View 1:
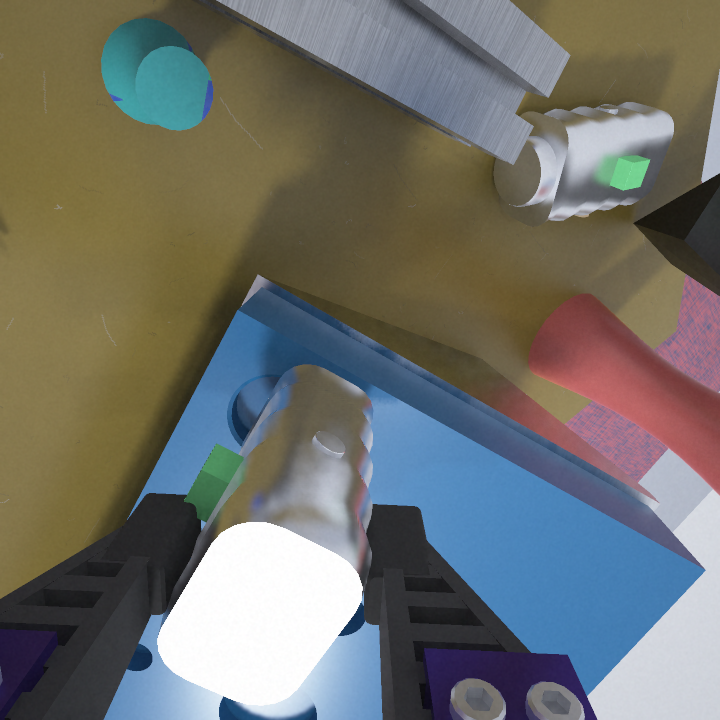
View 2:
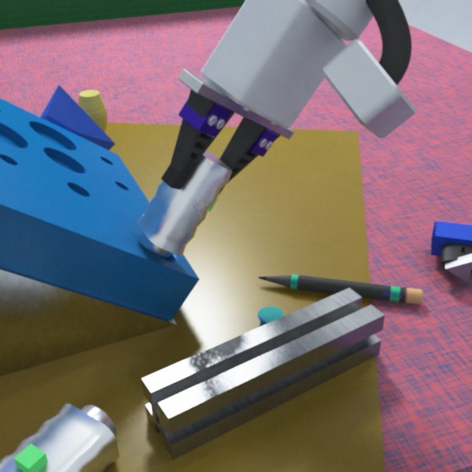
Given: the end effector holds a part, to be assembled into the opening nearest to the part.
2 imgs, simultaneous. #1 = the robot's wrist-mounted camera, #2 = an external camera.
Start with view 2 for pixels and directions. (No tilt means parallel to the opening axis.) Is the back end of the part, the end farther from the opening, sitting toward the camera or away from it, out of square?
Away from it
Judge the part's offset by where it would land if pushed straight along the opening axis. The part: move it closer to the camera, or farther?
Farther
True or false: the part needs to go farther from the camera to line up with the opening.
True
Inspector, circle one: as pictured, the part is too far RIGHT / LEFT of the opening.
Left
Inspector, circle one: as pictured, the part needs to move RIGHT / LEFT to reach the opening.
Right
